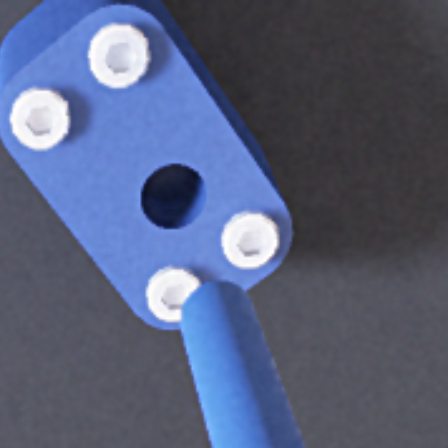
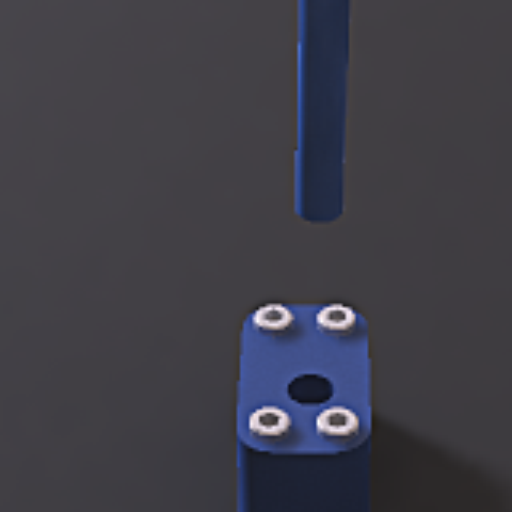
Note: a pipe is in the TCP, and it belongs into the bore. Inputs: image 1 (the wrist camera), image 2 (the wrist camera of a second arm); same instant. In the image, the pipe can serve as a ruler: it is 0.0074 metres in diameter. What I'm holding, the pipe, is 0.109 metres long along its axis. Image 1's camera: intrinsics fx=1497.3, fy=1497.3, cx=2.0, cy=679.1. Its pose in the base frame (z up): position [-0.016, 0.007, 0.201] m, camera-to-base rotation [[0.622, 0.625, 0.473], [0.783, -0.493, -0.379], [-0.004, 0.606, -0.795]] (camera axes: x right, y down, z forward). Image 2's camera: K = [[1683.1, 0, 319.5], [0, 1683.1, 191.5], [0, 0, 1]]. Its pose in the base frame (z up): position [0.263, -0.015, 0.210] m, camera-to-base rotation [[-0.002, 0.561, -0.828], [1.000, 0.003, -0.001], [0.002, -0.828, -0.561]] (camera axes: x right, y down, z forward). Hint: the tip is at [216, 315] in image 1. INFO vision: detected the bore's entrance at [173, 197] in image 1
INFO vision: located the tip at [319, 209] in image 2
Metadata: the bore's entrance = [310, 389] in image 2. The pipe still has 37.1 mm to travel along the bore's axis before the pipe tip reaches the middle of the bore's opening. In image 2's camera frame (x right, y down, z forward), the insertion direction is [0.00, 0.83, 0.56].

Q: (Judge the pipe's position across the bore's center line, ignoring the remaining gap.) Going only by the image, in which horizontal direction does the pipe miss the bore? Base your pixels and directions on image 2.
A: Rightward
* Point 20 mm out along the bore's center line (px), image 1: [189, 260]
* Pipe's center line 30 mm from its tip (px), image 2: [323, 42]
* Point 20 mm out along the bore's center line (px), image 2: [310, 296]
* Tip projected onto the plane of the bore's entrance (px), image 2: [319, 388]
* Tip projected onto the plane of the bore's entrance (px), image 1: [182, 188]
